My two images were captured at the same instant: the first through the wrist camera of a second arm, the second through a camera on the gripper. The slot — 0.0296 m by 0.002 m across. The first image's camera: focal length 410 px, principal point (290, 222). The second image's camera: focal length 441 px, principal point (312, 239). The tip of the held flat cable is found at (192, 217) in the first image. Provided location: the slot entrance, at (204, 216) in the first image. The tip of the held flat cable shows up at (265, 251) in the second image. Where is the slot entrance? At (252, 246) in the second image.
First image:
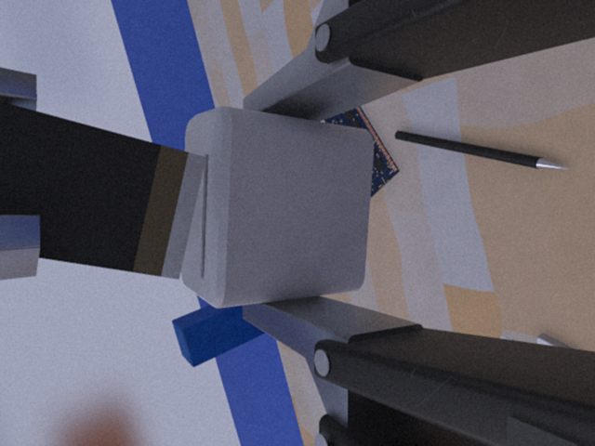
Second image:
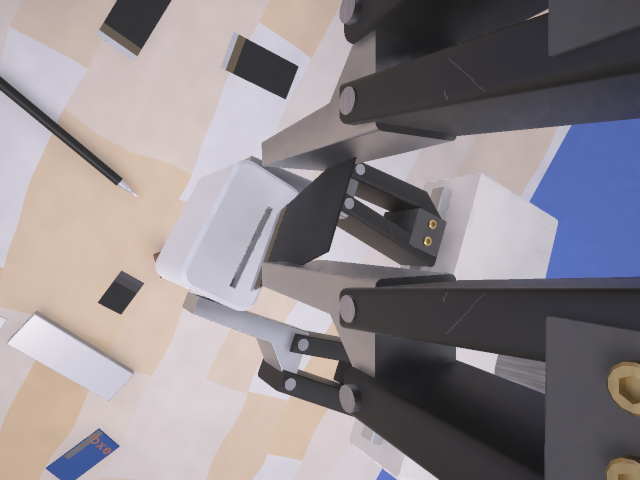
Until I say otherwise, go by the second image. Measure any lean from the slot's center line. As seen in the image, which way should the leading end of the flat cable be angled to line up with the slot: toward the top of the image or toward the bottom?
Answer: top

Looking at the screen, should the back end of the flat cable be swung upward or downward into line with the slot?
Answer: downward

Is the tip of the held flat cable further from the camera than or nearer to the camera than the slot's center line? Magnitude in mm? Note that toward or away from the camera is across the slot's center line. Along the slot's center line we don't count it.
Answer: 3.1 mm further

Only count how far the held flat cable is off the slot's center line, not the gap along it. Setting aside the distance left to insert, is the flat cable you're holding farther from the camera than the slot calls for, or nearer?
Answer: Farther

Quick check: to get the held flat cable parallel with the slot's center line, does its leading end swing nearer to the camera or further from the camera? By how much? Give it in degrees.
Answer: 7 degrees nearer

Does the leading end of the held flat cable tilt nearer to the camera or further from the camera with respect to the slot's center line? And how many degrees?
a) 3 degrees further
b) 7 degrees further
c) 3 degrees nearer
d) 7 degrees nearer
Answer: b

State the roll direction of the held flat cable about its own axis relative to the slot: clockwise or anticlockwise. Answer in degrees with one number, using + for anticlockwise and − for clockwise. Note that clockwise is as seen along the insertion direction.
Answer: 2

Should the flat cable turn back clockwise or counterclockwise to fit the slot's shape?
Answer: clockwise

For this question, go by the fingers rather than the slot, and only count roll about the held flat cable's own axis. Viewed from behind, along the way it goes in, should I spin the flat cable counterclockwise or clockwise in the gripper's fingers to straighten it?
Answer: counterclockwise
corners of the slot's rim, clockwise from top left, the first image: (205, 154), (208, 154), (203, 278), (200, 276)
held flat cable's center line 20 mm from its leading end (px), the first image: (97, 197)
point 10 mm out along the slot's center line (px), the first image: (162, 216)
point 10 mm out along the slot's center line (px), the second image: (264, 246)
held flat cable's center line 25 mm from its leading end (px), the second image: (292, 230)
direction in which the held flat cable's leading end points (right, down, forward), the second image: [-0.40, 0.25, 0.88]
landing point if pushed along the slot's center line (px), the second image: (260, 250)
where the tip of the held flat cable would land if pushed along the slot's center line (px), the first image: (209, 217)
